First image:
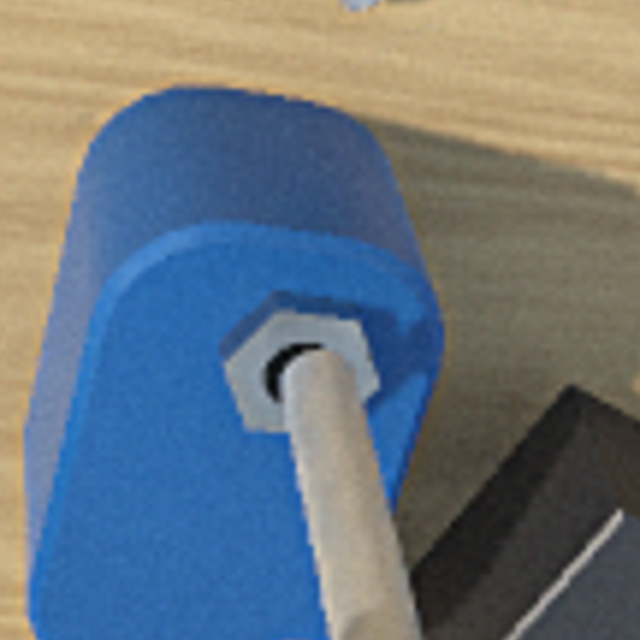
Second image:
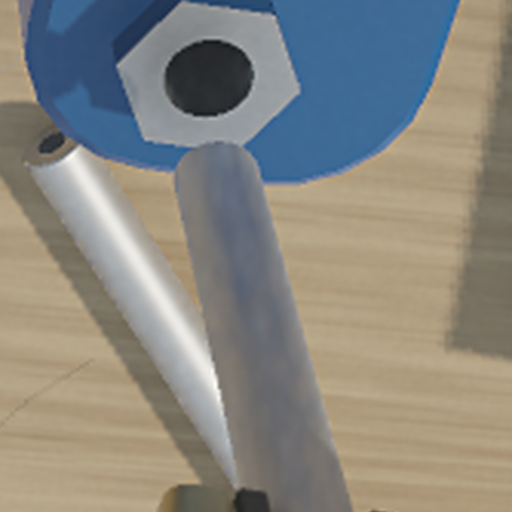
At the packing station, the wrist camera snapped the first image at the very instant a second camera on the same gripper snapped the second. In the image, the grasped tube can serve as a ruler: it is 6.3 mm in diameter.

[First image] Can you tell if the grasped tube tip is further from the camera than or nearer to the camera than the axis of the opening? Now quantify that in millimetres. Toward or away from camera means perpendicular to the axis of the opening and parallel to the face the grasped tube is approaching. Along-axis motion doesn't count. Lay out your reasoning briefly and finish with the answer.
The first image: tip at (317, 381), opening at (301, 375)
The second image: tip at (216, 177), opening at (208, 78)
Let g be the gap along the axis, d the offset away from the first image's camera, and s the offset to the right in the first image
s ≈ 1.2 mm
In the first image it looks 0.8 mm out along the axis: 0.56 g + 0.83 d = 0.8
In the second image it looks 7.2 mm out along the axis: 0.53 g - 0.85 d - 0.02 s = 7.2
Solving: g = 7.3 mm, d = -4.0 mm
Answer: 4.0 mm nearer
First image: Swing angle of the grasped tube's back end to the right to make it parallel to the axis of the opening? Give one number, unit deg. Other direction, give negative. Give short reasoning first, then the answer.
Tip at (317, 381)
30 mm back along its center line: (370, 611)
If it were straight, that would be at (370, 611)
The difference has a component of 0.0 px to the right
At about 14.0 px/mm, that's 0.0 / 14.0 = 0.0 mm
Its back end leans asin(0.0 / 30) = 0° that way
Answer: 0
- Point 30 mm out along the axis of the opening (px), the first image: (349, 593)
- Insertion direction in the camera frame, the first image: [0.00, -0.48, 0.88]
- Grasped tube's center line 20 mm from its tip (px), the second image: (257, 343)
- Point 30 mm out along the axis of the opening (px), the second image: (270, 317)
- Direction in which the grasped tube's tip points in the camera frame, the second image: [0.00, -0.48, 0.88]
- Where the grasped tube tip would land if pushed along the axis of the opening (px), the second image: (203, 125)
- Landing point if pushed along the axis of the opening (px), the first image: (306, 335)
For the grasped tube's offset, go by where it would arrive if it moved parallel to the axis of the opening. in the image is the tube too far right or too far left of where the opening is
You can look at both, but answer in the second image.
too far left
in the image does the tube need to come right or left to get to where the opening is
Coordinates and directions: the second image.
right
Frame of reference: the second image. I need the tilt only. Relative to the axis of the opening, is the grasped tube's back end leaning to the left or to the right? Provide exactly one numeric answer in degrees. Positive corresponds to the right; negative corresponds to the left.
0
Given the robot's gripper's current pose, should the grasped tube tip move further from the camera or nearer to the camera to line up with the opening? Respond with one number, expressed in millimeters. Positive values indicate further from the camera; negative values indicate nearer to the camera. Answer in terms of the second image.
-3.9
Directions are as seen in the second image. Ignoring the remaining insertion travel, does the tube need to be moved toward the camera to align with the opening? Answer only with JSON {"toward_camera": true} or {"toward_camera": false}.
{"toward_camera": true}
